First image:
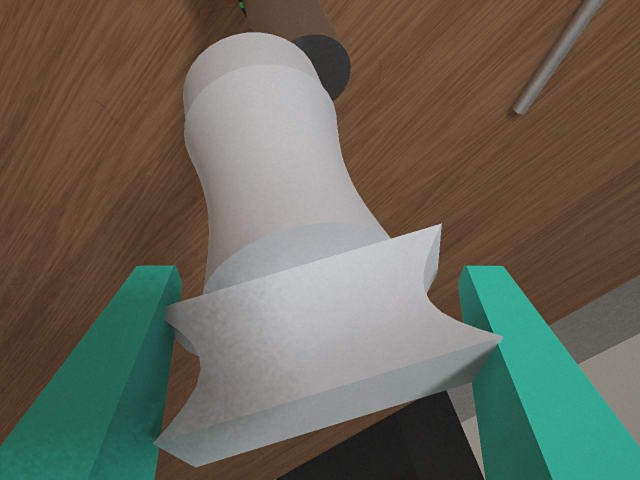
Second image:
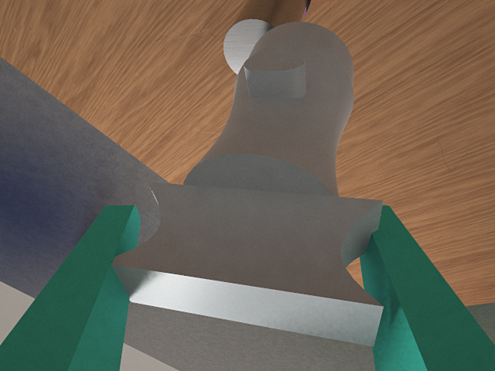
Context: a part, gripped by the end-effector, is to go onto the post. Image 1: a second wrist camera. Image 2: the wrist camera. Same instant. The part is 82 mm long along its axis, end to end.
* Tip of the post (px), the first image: [310, 75]
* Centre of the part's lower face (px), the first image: [253, 97]
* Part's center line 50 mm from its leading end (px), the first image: [293, 245]
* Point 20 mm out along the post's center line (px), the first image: [328, 118]
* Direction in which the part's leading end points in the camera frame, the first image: [-0.24, -0.76, 0.61]
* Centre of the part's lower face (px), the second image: [299, 74]
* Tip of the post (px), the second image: [255, 52]
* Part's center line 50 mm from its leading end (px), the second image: [268, 180]
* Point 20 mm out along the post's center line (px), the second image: [240, 82]
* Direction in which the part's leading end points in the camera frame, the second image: [0.24, -0.72, 0.65]
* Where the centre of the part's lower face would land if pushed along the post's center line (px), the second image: [303, 61]
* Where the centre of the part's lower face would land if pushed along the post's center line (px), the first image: [248, 80]

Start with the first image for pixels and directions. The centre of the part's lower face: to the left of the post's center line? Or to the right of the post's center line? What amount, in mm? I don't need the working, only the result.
Left, 16.4 mm

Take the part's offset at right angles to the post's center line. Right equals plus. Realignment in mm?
16.4 mm
